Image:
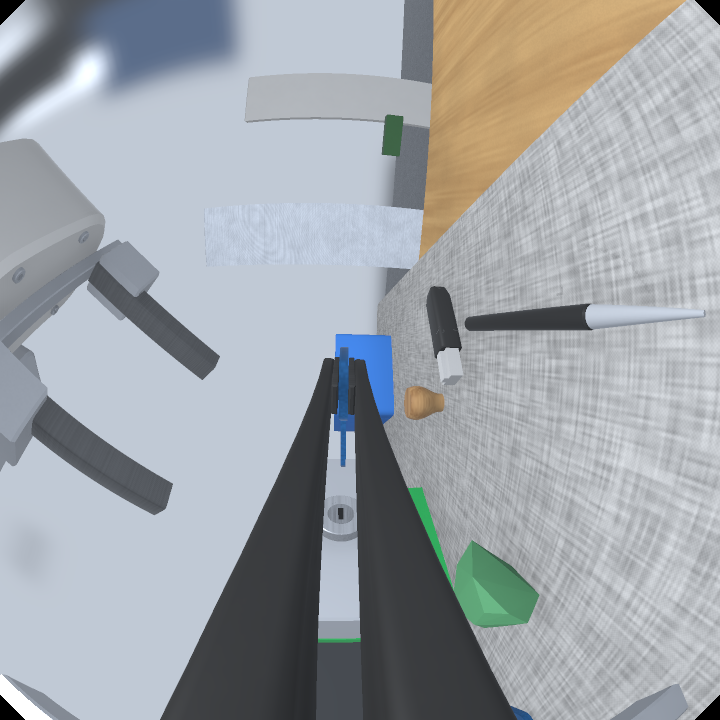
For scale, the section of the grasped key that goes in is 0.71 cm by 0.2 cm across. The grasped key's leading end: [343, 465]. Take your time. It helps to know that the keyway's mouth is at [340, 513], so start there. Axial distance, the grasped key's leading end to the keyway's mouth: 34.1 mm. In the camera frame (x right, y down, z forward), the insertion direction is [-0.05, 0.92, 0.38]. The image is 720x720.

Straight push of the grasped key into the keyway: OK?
No. Twist the grasped key 2 degrees counterclockwise, as seen from its back end. Move the grasped key 0.6 mm left and 1.3 mm away from the camera. Then push it straight in.
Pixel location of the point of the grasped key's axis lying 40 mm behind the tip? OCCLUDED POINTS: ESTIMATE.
[343, 379]
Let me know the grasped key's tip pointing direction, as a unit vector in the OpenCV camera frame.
[-0.03, 0.93, 0.38]
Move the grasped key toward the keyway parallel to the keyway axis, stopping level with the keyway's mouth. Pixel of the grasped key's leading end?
[341, 515]
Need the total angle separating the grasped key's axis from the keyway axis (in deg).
1 degree
